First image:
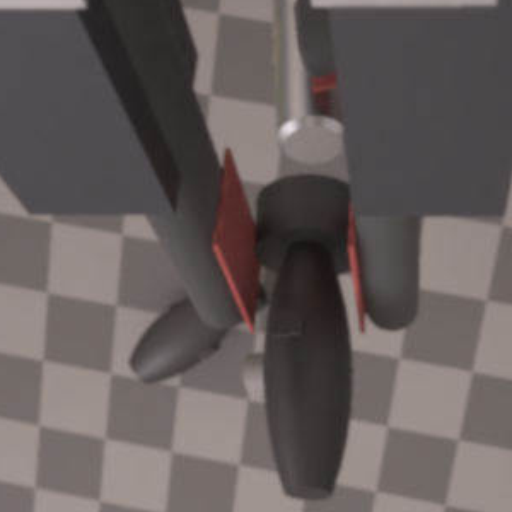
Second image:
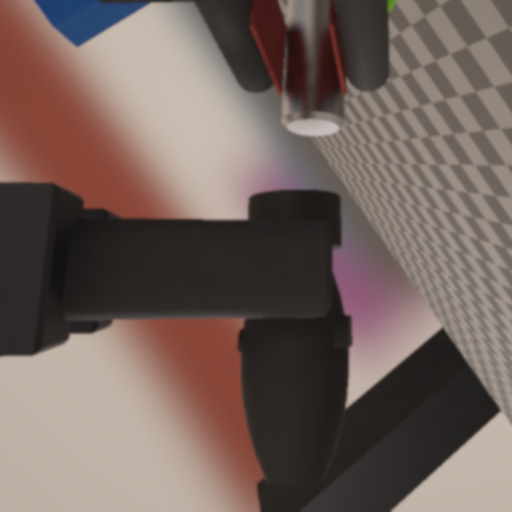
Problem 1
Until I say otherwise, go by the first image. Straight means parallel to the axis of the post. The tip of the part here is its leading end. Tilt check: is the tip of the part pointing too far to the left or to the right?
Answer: right
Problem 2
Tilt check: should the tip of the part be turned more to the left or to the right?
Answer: left
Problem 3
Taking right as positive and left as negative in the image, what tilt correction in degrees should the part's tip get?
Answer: -3°
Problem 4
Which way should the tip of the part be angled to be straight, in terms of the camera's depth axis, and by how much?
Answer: Away from the camera, 3°
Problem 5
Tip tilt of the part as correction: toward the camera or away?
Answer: As correction, the tip should be tilted 3° away from the camera.
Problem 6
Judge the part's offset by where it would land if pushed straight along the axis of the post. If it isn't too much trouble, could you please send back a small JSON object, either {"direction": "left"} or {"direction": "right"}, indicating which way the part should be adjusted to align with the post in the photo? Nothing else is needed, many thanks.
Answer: {"direction": "right"}
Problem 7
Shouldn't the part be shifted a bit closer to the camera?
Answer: No
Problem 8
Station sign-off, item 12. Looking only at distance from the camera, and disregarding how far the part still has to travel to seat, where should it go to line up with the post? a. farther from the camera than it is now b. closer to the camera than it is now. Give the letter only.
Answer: a
